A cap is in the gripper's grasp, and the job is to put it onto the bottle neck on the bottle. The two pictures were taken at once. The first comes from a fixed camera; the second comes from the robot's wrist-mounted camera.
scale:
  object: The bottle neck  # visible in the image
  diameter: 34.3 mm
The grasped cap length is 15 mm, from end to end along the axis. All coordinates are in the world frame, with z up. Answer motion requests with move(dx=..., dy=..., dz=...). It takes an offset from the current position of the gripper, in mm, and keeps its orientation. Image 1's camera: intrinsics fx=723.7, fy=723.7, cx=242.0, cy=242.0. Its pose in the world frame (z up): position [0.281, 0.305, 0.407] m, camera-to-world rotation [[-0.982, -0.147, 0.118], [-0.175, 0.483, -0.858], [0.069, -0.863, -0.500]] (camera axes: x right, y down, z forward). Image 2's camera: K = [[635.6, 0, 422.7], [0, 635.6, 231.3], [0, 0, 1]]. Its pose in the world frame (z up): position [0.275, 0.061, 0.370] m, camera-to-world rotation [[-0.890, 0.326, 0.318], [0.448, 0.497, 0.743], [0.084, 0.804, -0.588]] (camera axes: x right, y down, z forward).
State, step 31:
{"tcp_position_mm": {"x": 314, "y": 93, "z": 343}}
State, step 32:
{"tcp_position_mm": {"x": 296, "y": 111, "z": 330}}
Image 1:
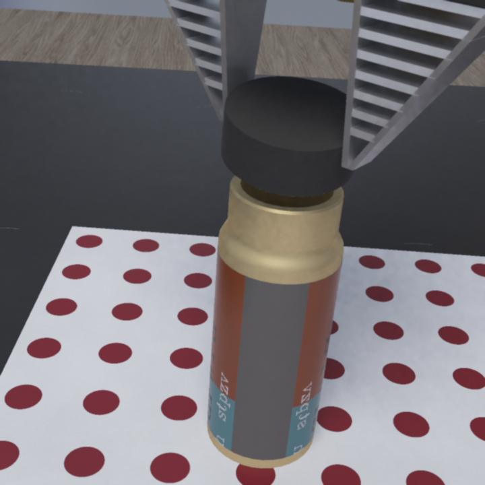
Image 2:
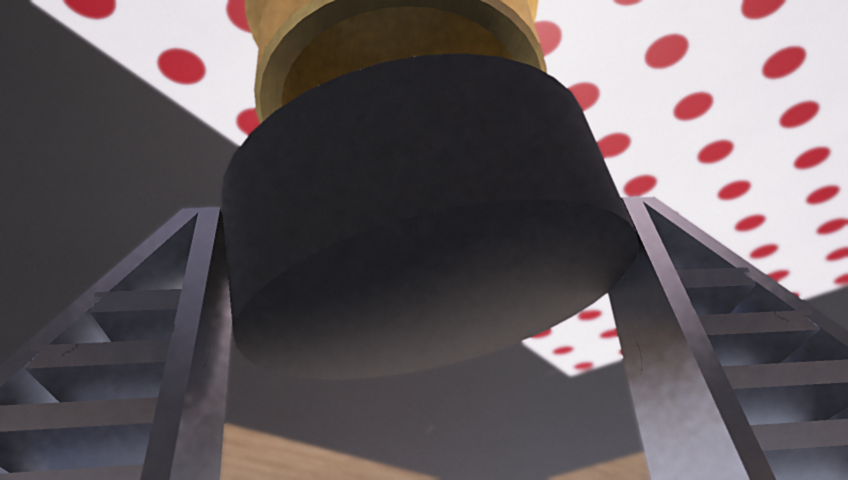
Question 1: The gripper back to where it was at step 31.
move(dx=18, dy=-18, dz=13)
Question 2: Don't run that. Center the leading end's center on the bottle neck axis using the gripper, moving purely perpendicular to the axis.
move(dx=-1, dy=-1, dz=0)
